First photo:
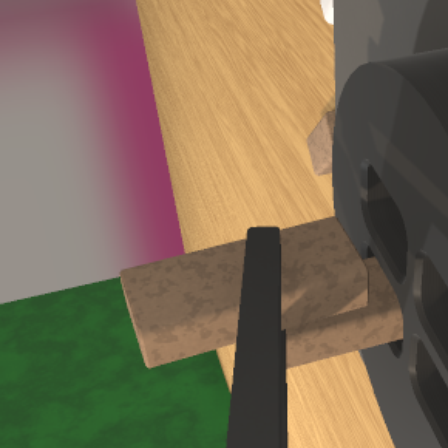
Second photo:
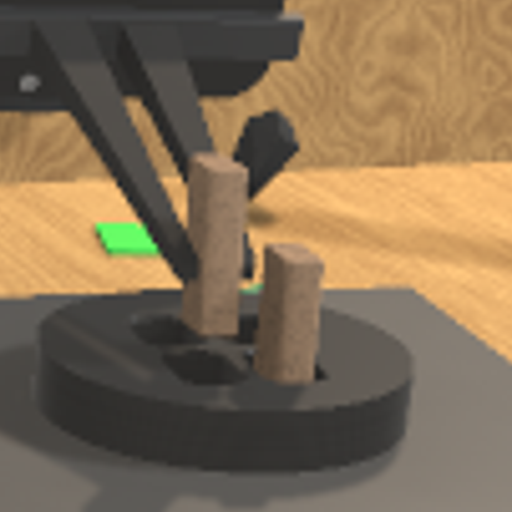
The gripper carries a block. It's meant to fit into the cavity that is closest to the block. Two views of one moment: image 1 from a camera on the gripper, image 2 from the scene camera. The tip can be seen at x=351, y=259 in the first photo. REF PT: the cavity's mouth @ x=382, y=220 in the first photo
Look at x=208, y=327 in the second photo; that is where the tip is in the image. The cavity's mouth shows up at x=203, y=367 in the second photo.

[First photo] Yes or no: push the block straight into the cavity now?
No. Swing the block's rear end 3° away from the camera, pivoting on its tip. Shift the block 5.8 mm up in the image and 2.3 mm away from the camera. Then push it straight in.

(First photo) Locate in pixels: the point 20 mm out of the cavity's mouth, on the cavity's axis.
x=280, y=244

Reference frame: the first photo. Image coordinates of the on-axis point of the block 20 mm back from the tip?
x=247, y=287

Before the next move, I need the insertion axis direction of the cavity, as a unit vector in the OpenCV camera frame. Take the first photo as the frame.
[0.95, -0.23, 0.23]

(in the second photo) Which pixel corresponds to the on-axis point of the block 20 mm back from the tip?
x=213, y=247

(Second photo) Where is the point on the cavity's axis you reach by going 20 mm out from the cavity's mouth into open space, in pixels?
x=210, y=287

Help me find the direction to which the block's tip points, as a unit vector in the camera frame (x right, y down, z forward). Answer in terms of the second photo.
[-0.04, 0.97, 0.26]

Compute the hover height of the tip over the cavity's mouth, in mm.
8.1 mm

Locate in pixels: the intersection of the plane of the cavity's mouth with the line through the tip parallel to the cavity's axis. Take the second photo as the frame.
x=206, y=359

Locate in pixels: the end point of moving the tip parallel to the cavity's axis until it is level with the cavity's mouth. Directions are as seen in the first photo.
x=392, y=250

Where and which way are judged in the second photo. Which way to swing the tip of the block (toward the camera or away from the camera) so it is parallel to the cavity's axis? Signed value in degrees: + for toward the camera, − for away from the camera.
-3

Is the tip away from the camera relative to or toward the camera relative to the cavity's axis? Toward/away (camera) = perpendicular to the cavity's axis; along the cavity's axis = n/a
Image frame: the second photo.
away

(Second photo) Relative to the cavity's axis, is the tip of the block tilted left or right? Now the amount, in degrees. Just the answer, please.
right, 2°

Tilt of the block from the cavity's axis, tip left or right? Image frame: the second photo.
right
